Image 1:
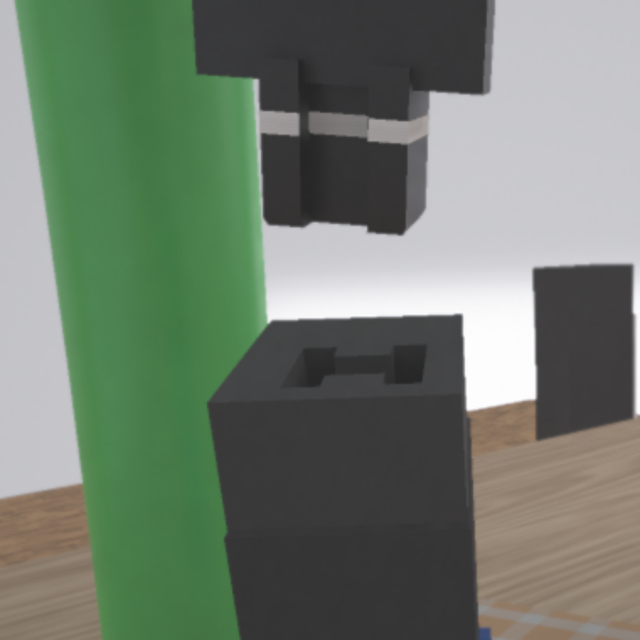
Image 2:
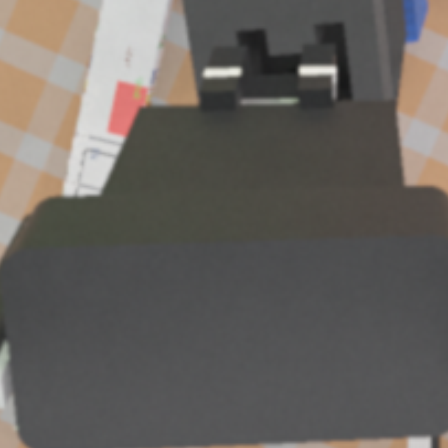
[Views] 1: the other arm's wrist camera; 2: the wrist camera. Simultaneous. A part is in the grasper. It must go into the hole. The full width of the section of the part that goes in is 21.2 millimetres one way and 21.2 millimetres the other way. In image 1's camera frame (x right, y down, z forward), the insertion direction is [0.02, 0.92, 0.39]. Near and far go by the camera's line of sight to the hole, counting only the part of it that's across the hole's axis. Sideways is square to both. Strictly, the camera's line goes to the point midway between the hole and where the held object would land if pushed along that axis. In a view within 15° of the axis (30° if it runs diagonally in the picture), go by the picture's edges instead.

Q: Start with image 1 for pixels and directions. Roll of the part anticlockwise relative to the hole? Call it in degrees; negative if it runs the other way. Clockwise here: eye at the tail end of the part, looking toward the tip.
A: -6
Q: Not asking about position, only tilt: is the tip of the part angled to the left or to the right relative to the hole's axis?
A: left
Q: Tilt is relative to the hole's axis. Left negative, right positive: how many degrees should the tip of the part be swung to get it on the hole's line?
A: 5°
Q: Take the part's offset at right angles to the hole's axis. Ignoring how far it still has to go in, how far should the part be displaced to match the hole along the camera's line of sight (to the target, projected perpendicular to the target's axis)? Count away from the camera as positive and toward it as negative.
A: -4.3 mm
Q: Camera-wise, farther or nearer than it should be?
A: Farther
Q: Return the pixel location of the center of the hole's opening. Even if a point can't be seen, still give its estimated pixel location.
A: (358, 364)
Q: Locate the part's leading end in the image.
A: (349, 219)
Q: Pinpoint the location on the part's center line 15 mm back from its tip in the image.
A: (349, 119)
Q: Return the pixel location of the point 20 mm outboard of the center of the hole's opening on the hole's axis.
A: (347, 240)
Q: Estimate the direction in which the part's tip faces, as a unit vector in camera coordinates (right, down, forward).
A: [-0.07, 0.92, 0.39]
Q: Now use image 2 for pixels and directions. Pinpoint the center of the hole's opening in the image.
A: (296, 77)
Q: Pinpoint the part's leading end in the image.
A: (277, 99)
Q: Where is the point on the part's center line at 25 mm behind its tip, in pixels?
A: (268, 157)
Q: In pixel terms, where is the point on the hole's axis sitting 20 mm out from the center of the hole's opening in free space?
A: (282, 116)
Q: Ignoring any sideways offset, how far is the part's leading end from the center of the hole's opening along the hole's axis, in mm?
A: 22.5 mm
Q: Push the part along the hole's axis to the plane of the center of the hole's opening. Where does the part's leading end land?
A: (293, 57)
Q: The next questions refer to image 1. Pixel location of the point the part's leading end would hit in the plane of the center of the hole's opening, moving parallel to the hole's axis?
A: (361, 357)
